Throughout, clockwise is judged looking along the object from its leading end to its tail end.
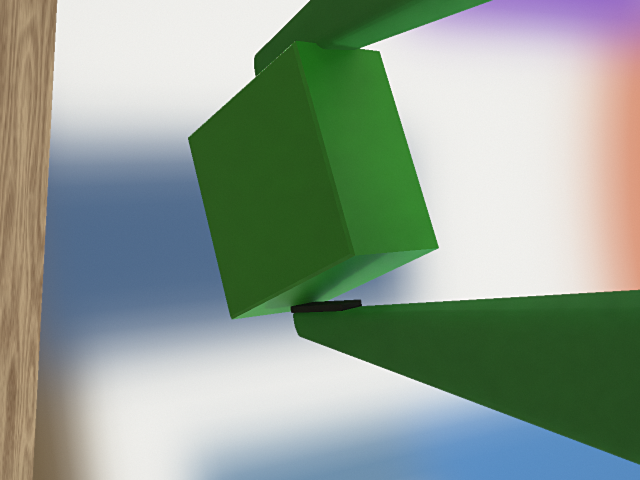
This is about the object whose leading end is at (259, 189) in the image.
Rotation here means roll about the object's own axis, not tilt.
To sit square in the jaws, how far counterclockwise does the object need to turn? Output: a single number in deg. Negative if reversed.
-14
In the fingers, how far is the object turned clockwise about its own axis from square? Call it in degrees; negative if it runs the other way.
-14
